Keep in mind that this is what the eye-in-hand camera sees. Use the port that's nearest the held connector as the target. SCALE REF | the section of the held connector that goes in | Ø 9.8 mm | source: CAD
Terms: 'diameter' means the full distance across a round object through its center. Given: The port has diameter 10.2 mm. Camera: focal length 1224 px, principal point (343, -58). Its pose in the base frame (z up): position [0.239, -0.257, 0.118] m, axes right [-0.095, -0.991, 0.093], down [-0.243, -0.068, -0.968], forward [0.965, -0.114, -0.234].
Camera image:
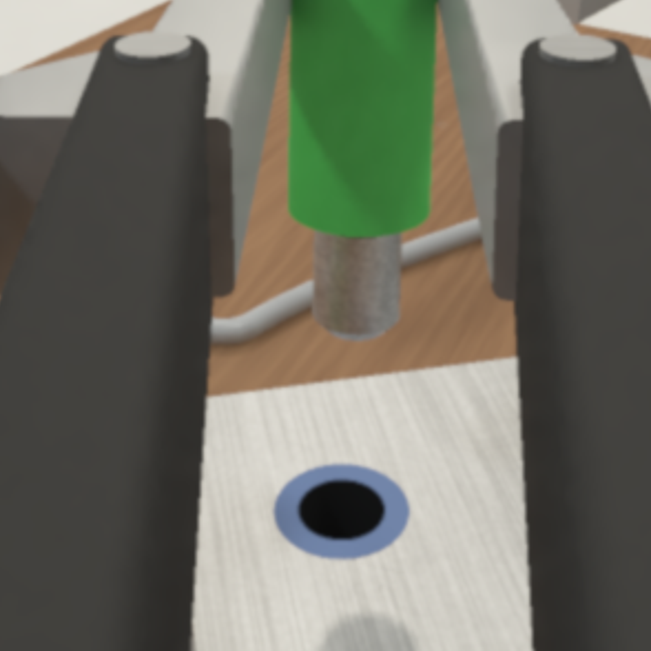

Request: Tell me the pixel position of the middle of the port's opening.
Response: (341, 509)
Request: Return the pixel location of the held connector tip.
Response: (355, 325)
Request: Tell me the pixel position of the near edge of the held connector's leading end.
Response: (356, 340)
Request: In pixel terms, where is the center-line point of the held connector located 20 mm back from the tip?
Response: (360, 155)
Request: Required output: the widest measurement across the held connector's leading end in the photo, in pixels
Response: 60
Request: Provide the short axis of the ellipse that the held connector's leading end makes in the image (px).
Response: 29
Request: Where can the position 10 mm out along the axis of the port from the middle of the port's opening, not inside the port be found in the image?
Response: (341, 435)
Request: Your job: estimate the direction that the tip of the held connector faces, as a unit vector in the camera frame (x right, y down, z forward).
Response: [-0.02, 0.98, 0.18]
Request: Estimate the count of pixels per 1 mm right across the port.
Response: 8.6
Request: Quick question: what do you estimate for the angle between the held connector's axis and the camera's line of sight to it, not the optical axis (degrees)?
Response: 62.2
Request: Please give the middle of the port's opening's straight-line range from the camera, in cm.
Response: 15.7 cm
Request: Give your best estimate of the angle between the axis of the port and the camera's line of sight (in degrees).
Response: 50.4
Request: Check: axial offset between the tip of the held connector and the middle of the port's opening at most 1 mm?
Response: No
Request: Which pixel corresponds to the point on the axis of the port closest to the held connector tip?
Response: (341, 328)
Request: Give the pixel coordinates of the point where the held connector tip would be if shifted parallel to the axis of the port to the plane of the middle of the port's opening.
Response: (355, 505)
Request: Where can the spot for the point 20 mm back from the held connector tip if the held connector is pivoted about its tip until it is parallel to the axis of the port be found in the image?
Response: (356, 161)
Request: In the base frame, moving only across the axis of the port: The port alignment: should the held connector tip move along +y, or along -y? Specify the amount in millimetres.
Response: 2 mm +y
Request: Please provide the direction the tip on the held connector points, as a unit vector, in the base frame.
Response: [-0.06, -0.07, -1.00]
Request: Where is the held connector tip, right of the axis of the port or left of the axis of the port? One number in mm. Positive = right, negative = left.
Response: +2
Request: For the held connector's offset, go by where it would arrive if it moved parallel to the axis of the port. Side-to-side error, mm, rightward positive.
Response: 2 mm
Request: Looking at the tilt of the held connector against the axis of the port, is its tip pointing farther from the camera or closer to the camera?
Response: Closer
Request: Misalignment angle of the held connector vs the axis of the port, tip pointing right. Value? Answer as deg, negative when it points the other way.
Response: -1.2
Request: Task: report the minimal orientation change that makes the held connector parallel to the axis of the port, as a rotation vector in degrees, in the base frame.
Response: [-2, -4, 0]
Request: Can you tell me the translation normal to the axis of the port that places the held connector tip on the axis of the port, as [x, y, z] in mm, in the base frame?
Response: [-0.4, 1.6, -0.2]
